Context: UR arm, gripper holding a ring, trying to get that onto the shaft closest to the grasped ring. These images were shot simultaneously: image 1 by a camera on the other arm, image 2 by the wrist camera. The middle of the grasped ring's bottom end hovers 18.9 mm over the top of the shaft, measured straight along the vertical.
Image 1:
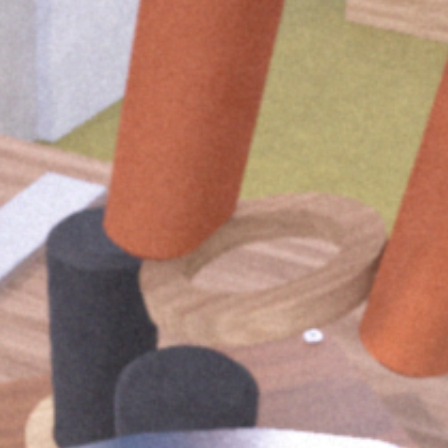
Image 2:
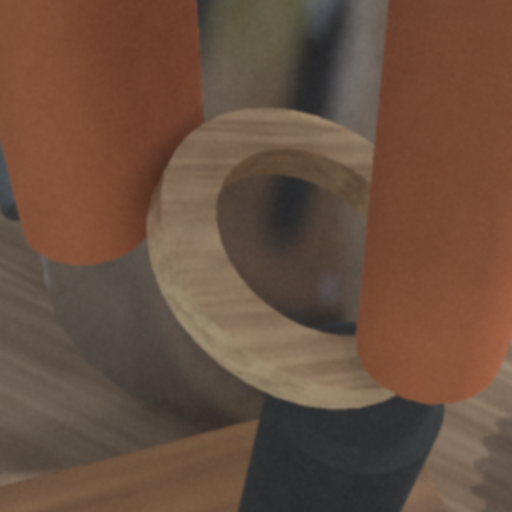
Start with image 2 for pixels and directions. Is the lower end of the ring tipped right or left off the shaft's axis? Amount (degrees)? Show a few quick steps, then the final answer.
Lower end at (302, 261)
10 mm back along its center line: (347, 204)
If it were straight, that would be at (318, 192)
The difference has a component of 30.7 px right
At about 10.63 px/mm, that's 30.7 / 10.63 = 2.9 mm
Its upper end leans asin(2.9 / 10) = 17° that way, so its lower end points left
Final answer: 17 deg left

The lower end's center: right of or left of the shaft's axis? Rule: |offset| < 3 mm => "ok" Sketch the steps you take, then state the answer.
Lower end at (302, 261), shaft at (360, 383)
Gap along the axis ≈ 18.9 mm
Pushed straight on, it lands at (276, 367)
Its miss has a component of 84.9 px left
Scale that way ≈ 8.69 px/mm
Offset = 84.9 / 8.69 = 9.8 mm
Final answer: left
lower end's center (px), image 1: (268, 277)
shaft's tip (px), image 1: (188, 379)
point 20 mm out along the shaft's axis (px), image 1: (194, 261)
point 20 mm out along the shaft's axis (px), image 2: (399, 272)
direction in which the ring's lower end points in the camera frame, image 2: [-0.43, 0.56, 0.71]
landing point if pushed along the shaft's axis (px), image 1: (256, 388)
